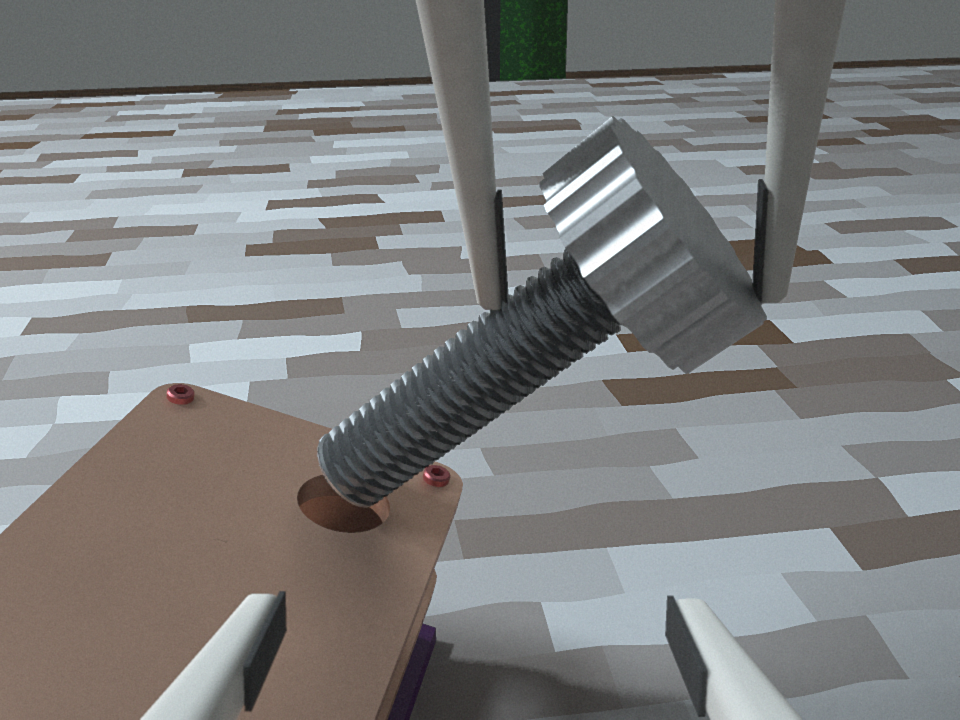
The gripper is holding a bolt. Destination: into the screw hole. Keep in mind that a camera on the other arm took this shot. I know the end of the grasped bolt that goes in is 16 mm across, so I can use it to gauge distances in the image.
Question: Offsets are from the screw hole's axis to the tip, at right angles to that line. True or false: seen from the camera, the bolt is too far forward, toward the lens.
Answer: False

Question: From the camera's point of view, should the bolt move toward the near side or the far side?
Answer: Toward the near side.

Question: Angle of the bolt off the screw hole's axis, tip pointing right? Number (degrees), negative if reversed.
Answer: -34

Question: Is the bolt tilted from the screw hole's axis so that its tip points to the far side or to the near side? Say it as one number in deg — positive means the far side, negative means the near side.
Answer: 5

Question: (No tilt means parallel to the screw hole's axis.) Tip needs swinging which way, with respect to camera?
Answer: Toward the camera.

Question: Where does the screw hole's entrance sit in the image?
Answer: (343, 502)

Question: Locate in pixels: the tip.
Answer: (347, 471)

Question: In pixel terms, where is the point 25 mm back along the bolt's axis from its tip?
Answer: (448, 396)

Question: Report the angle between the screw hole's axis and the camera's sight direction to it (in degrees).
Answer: 52

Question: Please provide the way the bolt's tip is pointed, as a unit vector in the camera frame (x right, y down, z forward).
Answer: [-0.74, 0.55, 0.39]

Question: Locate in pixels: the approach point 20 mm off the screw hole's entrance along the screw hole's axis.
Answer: (363, 409)

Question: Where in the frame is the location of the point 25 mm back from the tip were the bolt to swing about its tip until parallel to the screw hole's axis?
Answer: (373, 352)

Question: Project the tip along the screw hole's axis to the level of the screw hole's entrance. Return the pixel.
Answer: (344, 489)
